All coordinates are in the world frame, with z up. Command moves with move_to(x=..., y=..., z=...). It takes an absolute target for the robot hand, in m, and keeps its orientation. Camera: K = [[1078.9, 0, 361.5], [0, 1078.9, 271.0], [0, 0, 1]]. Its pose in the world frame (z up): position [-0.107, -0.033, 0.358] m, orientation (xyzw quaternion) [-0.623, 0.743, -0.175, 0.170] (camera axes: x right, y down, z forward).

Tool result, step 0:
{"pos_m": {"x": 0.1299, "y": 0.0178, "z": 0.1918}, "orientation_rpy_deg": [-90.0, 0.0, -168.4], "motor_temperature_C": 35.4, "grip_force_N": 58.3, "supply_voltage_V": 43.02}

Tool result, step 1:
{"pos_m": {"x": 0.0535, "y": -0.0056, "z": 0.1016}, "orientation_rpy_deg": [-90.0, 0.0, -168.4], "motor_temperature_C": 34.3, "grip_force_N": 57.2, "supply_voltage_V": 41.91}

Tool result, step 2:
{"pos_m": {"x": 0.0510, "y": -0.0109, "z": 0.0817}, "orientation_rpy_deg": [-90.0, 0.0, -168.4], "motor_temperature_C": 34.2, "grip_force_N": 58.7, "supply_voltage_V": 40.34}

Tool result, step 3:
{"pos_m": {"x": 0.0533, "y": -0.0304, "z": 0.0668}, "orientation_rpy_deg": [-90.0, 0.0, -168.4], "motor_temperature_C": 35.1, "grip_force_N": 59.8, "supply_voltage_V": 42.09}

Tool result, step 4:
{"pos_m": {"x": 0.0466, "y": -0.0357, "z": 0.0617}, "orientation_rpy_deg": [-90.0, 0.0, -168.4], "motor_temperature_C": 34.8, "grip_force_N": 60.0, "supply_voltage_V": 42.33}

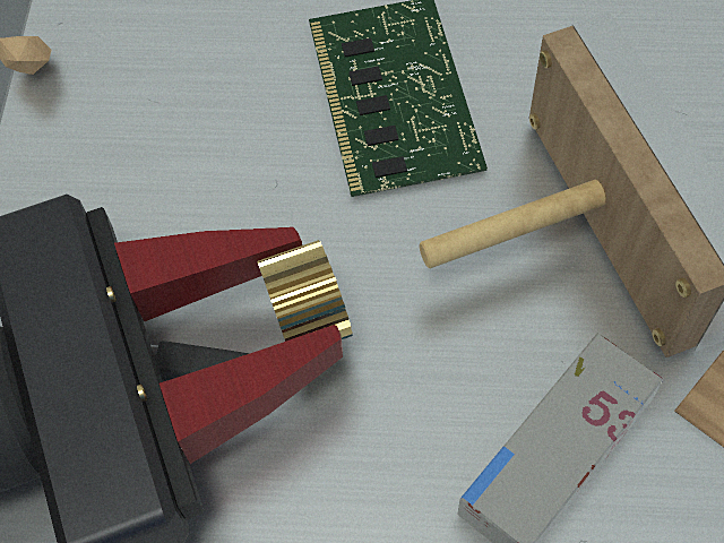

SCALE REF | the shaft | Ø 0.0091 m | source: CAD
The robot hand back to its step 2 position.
move_to(x=0.0510, y=-0.0109, z=0.0817)
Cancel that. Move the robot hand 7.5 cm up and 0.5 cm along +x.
move_to(x=0.0516, y=-0.0357, z=0.1367)
